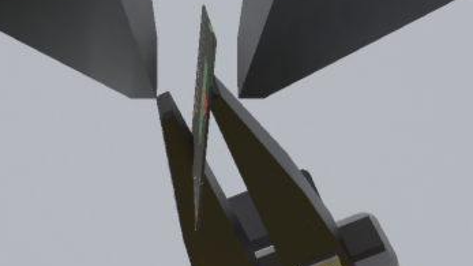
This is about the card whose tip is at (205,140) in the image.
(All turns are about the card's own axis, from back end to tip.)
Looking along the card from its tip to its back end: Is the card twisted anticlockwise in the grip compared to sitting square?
no
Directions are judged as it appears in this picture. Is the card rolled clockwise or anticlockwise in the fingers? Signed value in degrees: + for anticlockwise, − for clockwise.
-28
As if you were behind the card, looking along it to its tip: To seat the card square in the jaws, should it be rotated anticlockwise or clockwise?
clockwise
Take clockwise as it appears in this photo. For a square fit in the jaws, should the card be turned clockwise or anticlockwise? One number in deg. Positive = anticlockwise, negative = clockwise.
28
